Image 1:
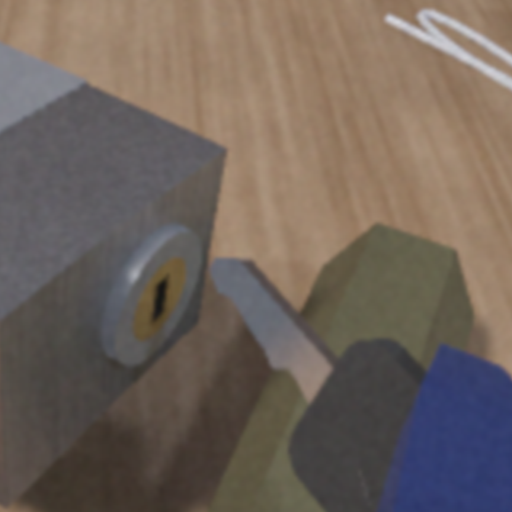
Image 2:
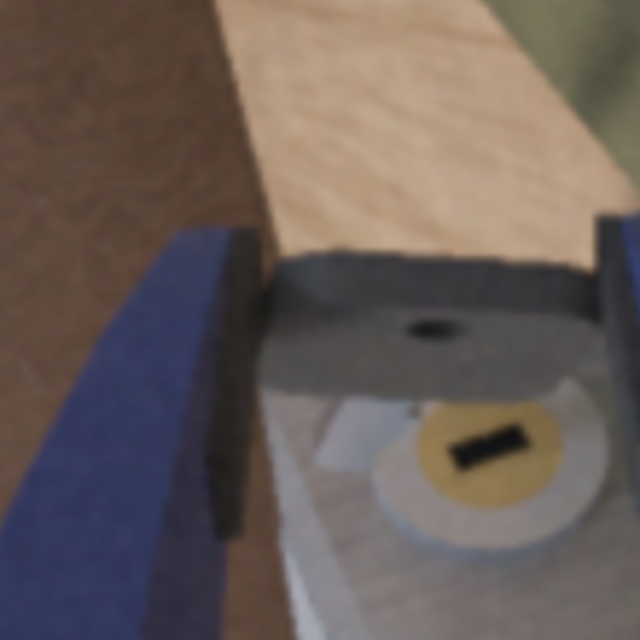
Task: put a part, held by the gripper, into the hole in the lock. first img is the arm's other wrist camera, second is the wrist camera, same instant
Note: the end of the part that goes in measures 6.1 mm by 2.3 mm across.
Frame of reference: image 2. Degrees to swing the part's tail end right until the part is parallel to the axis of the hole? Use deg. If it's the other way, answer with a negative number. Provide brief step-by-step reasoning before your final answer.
Leading end at (348, 457)
30 mm back along its center line: (415, 342)
If it were straight, that would be at (321, 190)
The difference has a component of 88.7 px right
At about 15.95 px/mm, that's 88.7 / 15.95 = 5.6 mm
Its tail end leans asin(5.6 / 30) = 11° that way, so its leading end points left
Answer: -11
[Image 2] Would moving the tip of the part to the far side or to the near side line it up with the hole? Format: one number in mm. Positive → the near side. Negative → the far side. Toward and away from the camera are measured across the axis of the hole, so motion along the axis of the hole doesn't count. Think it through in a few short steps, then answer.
Image 2: leading end at (348, 457), hole at (489, 447)
Image 1: leading end at (219, 263), hole at (159, 298)
Let g be the gap along the axis, d the offset away from image 2's camera, and s the offset to the right in image 2
s ≈ -11.1 mm
In image 2 it looks -0.7 mm out along the axis: 0.57 g + 0.82 d + 0.05 s = -0.7
In image 1 it looks 4.3 mm out along the axis: 0.92 g + 0.35 d + 0.17 s = 4.3
Solving: g = 9.2 mm, d = -6.6 mm
Answer: -6.6
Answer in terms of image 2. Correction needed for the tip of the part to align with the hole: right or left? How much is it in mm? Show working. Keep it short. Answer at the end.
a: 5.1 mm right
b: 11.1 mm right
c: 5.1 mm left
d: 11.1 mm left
Leading end at (348, 457), hole at (489, 447)
Gap along the axis ≈ 9.3 mm
Pushed straight in, it lands at (355, 523)
Its miss has a component of 137.8 px left
Scale that way ≈ 12.39 px/mm
Offset = 137.8 / 12.39 = 11.1 mm
Answer: b
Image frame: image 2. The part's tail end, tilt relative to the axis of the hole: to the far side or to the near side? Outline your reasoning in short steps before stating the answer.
Leading end at (348, 457)
30 mm back along its center line: (415, 342)
If it were straight, that would be at (321, 190)
The difference has a component of 130.2 px to the near side
At about 12.23 px/mm, that's 130.2 / 12.23 = 10.6 mm
Its tail end leans asin(10.6 / 30) = 21° that way, so its leading end points to the far side
Answer: Near side
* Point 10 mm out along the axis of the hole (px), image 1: (222, 332)
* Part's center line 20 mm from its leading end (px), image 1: (315, 375)
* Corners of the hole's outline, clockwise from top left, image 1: (155, 284), (168, 273), (163, 312), (151, 324)
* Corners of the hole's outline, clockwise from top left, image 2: (444, 446), (520, 420), (534, 448), (457, 474)
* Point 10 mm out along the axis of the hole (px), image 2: (489, 374)
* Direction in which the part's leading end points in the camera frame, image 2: [-0.25, 0.30, 0.92]
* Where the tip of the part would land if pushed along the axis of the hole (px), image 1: (156, 231)
